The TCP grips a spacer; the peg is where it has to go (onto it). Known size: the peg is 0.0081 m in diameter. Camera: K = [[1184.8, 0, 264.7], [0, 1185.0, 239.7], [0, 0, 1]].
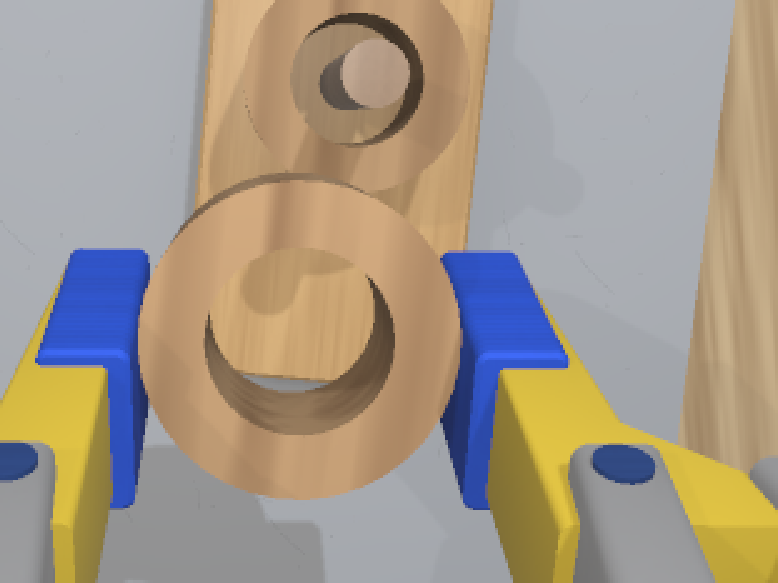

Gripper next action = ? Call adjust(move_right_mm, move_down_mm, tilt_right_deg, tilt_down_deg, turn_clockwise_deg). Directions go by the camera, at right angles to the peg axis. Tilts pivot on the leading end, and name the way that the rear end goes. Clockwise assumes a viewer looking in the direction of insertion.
adjust(10.2, -26.7, 0, 0, 0)
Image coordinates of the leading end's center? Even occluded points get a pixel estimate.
(292, 311)
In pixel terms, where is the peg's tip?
(375, 73)
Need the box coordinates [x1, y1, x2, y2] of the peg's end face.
[341, 38, 409, 107]
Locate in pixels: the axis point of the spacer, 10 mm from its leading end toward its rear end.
(296, 327)
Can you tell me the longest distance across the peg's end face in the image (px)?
69
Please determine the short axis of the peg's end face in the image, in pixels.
68
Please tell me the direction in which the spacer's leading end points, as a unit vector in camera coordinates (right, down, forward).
[-0.02, -0.10, 0.99]
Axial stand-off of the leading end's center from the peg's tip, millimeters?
Unclear when looking along the axis: about 2 to 17 mm. A side view would help.
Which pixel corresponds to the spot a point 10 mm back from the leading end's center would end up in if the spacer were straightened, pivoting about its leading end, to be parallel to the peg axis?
(296, 327)
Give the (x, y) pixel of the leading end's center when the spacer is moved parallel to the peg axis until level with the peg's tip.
(288, 297)
